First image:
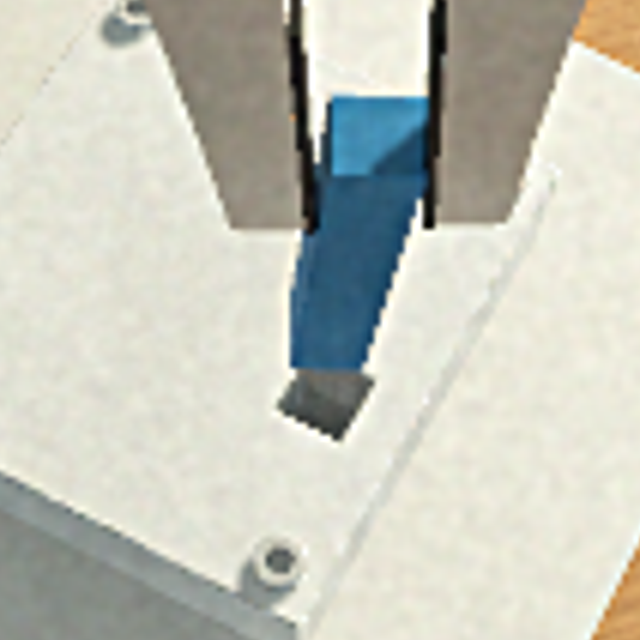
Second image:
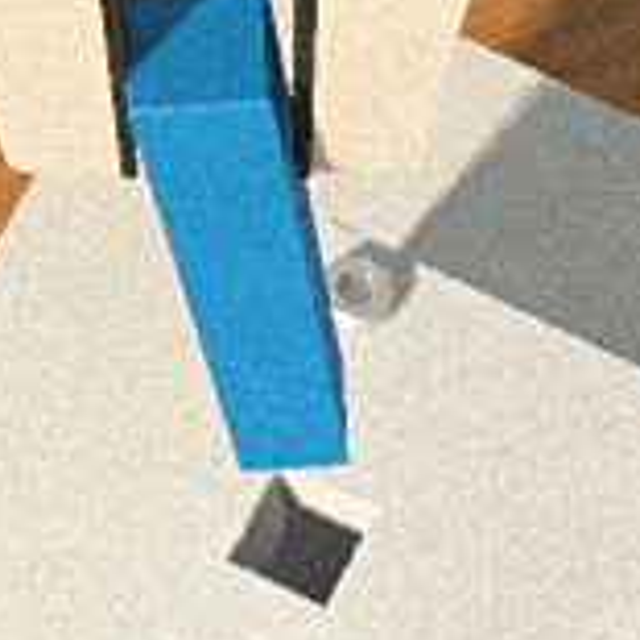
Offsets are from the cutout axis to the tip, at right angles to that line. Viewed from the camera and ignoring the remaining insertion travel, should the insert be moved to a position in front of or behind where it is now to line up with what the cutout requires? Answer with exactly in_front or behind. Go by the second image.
in_front
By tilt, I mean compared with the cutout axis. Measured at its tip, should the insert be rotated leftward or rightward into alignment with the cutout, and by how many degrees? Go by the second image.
Leftward, 4°
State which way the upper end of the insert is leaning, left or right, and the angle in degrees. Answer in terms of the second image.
Left, 4 degrees
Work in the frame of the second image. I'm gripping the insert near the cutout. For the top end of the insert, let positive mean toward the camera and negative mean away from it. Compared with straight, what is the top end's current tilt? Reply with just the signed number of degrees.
-2
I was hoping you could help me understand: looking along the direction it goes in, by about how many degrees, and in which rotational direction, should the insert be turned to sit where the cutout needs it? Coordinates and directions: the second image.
29° clockwise
